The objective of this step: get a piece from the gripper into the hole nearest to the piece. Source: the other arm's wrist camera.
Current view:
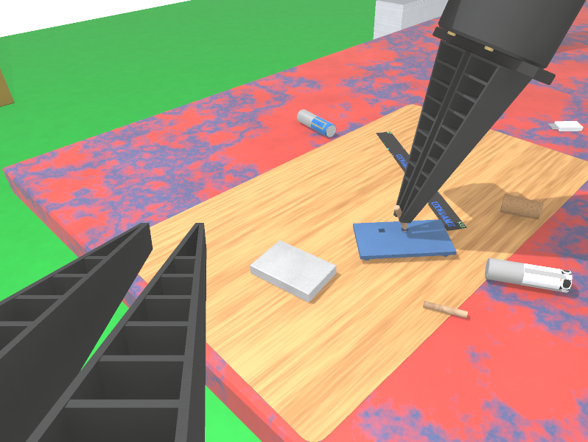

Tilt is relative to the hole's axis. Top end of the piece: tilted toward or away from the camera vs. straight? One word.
toward
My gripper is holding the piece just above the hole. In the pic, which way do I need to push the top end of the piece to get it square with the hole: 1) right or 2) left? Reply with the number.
1
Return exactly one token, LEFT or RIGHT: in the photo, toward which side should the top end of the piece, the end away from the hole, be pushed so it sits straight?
RIGHT
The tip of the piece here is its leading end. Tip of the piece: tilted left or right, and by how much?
Right by 16.9°
